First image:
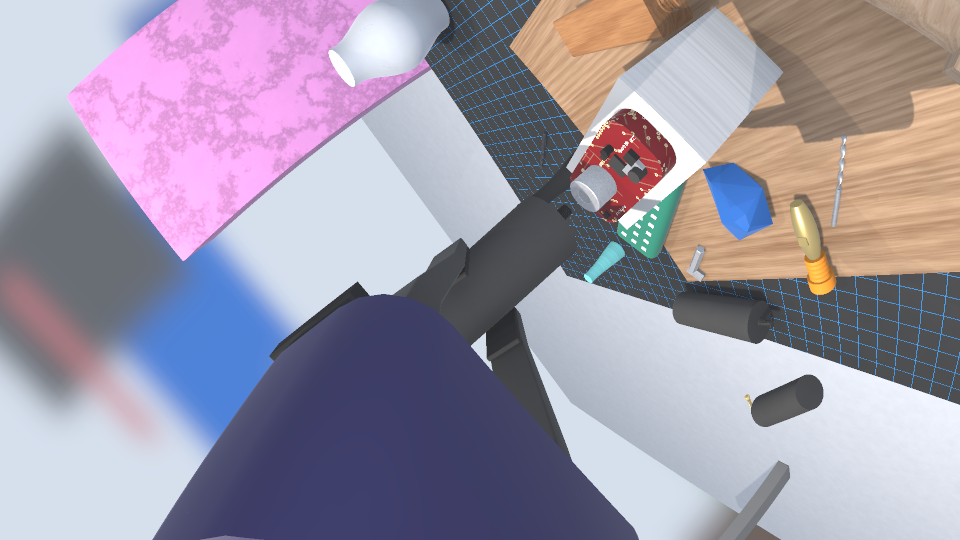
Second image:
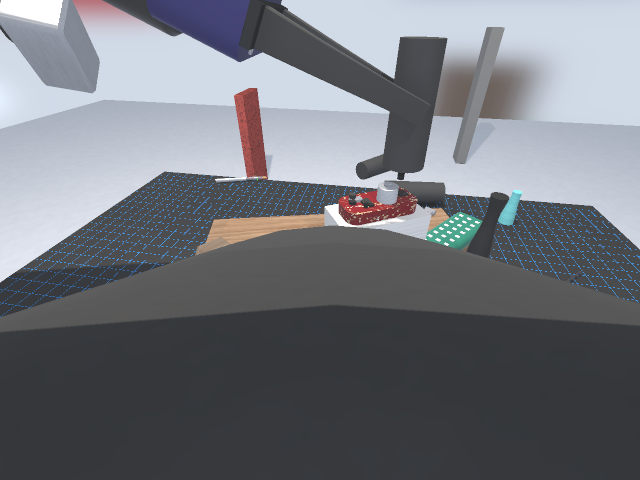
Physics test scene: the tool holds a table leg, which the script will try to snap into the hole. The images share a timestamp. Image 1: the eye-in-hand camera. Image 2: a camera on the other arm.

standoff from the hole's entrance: 5.5 mm
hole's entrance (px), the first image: [584, 197]
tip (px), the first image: [567, 209]
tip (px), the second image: [400, 178]
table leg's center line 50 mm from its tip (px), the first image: [490, 279]
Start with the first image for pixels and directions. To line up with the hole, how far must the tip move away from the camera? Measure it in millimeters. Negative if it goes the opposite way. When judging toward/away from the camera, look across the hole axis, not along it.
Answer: -9.9
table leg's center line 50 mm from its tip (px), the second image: [410, 116]
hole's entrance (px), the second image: [388, 185]
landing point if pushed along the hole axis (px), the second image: [399, 184]
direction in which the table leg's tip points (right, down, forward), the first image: [0.73, -0.65, 0.22]
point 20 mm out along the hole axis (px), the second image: [391, 163]
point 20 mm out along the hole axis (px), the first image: [554, 224]
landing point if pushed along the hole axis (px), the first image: [575, 202]
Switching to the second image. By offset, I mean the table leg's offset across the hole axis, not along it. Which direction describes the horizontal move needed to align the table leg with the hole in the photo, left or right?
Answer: Left
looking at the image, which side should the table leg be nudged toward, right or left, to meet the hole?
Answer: left
